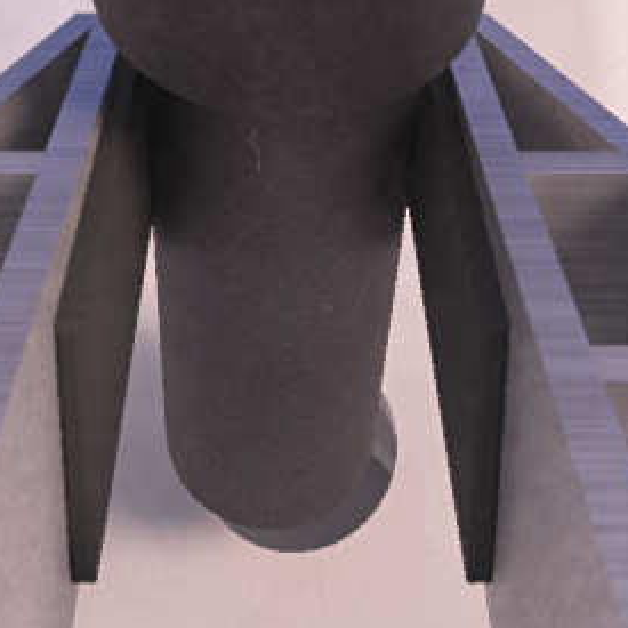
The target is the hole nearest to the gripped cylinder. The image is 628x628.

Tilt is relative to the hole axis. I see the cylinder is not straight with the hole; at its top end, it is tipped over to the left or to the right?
It is tipped to the right.
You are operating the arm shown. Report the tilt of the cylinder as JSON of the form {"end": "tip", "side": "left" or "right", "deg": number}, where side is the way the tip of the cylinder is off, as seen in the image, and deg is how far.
{"end": "tip", "side": "left", "deg": 10}
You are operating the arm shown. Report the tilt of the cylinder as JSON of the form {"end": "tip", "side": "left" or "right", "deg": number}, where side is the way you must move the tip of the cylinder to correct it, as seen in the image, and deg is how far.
{"end": "tip", "side": "right", "deg": 10}
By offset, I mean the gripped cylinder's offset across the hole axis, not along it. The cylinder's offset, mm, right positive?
-2.2 mm
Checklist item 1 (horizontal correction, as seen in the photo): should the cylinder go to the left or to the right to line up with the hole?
Right
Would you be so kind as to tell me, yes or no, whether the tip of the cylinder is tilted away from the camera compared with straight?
No
